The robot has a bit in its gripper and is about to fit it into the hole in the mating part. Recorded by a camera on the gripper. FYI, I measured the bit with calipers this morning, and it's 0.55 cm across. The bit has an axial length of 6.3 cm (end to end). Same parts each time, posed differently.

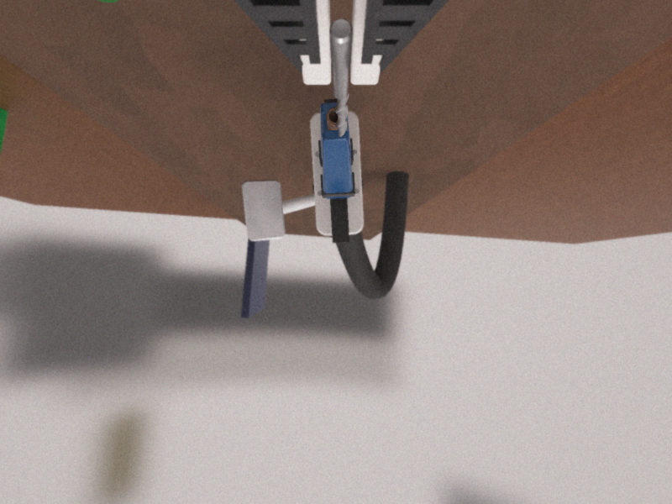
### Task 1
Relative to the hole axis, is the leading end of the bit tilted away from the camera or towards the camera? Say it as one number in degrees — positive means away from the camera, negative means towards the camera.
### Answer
0

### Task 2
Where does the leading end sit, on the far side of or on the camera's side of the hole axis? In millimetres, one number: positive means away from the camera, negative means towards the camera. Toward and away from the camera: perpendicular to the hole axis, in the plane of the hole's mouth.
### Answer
-7.2

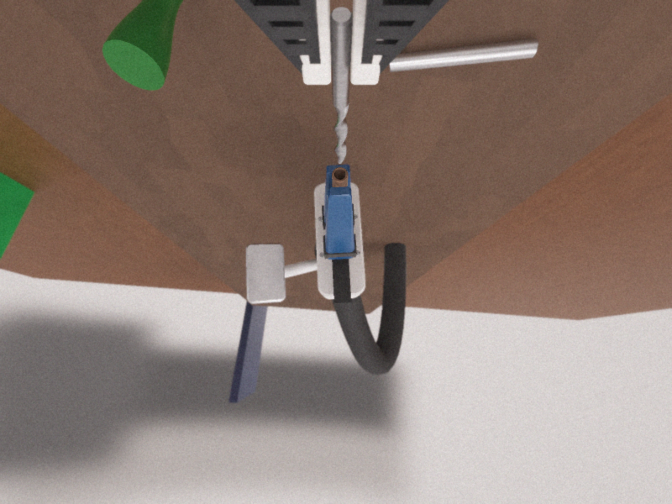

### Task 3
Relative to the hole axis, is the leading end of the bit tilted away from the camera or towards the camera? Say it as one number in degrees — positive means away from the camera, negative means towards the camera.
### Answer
0

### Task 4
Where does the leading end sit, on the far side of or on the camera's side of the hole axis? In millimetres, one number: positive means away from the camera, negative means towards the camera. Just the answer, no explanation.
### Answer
0.0

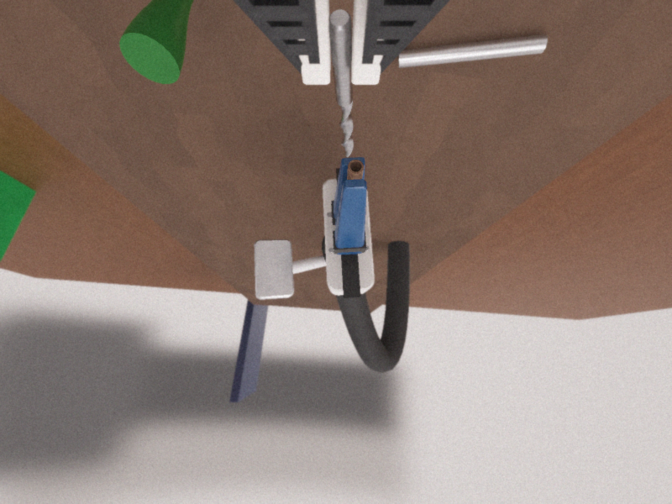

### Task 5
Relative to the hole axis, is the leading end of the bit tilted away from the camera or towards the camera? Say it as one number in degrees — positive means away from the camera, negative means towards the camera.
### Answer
+4

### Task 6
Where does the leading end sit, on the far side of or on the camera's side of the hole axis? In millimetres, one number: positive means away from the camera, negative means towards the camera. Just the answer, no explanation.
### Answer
-1.5

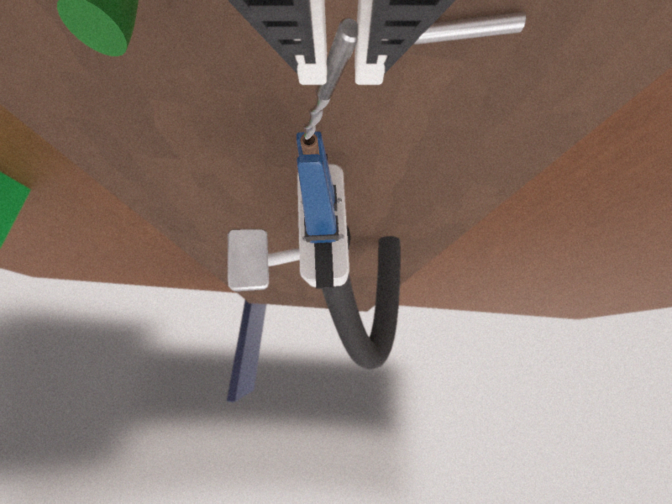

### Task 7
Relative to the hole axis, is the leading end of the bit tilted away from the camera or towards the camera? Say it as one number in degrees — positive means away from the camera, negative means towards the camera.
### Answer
+16

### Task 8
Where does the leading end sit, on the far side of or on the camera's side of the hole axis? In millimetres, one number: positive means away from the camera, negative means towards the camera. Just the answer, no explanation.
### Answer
-1.6

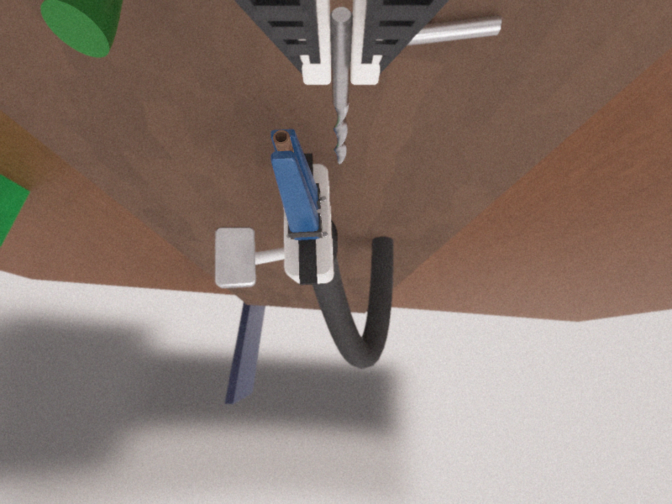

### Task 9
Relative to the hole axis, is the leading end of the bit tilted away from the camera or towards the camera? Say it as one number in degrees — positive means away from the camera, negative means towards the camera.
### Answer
0

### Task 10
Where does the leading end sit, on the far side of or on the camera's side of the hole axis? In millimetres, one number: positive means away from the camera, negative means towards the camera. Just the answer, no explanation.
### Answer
-21.9

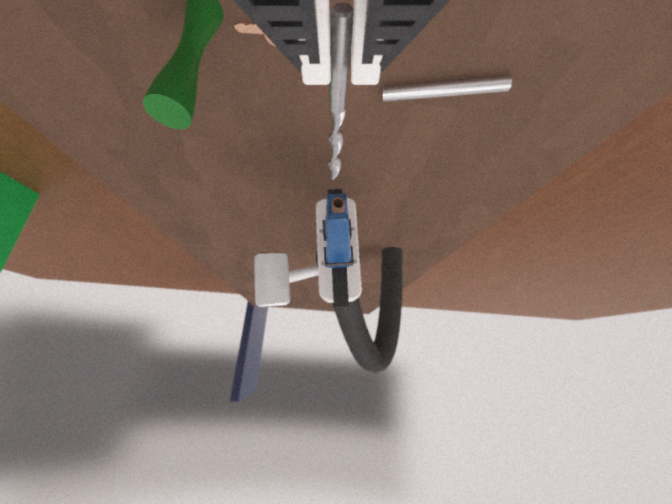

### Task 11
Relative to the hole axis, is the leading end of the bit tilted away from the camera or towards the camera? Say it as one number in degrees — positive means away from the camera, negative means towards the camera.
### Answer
-10

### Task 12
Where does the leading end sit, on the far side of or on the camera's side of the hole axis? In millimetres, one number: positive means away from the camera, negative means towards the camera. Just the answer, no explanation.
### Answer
-5.7

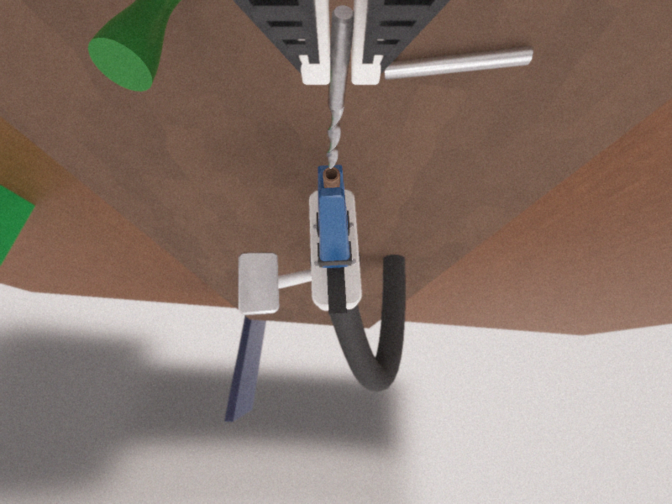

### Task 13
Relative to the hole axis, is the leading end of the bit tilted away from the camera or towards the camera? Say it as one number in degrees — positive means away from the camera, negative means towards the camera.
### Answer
0

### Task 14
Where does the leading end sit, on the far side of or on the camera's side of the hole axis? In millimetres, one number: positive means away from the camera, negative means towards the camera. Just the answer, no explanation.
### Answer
0.0

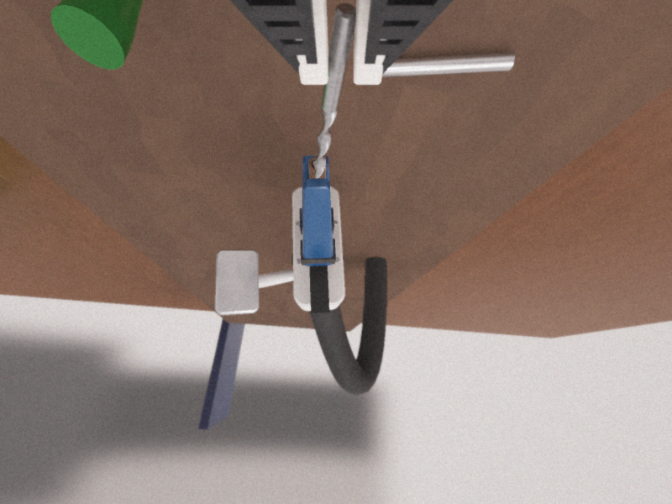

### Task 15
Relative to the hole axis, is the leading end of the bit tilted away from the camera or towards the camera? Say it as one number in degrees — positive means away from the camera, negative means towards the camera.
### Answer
-6

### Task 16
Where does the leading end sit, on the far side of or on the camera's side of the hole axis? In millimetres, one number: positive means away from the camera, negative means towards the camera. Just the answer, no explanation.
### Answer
-7.2
